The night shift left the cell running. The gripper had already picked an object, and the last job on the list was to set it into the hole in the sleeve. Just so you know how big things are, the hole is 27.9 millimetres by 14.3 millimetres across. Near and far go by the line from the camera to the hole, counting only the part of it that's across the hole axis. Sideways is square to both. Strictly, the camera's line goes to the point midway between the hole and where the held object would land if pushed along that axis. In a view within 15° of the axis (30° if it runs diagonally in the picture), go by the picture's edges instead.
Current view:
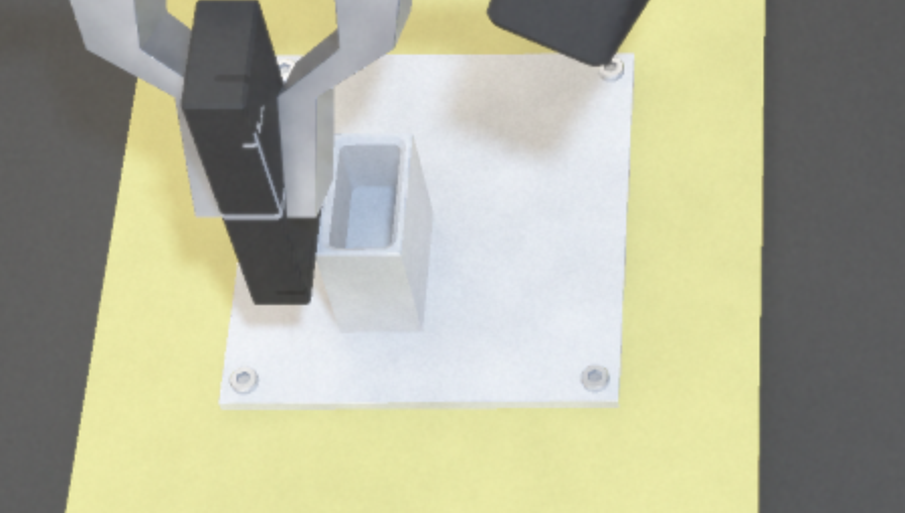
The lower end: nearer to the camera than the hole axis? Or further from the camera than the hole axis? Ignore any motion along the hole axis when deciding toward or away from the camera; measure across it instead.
Nearer

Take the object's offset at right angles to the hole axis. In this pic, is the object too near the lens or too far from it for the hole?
Too near

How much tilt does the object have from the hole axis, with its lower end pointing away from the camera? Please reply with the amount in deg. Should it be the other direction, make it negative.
1

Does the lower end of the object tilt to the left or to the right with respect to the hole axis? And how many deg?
0°

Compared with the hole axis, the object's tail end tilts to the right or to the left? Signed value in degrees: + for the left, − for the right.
0

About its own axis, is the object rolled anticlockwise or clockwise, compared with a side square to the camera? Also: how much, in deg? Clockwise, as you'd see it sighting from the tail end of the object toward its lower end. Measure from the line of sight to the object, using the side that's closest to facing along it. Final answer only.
22° clockwise

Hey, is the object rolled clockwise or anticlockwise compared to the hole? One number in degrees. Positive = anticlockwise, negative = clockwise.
0

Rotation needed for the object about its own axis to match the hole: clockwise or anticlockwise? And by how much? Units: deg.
0°

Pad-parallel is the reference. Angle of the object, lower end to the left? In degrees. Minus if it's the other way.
0
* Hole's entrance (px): (364, 192)
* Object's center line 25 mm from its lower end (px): (268, 197)
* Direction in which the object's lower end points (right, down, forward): [-0.01, 0.53, 0.85]
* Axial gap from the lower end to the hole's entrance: 2.4 mm
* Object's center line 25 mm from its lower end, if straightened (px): (267, 196)
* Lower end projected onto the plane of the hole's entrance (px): (290, 260)
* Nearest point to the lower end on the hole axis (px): (362, 186)
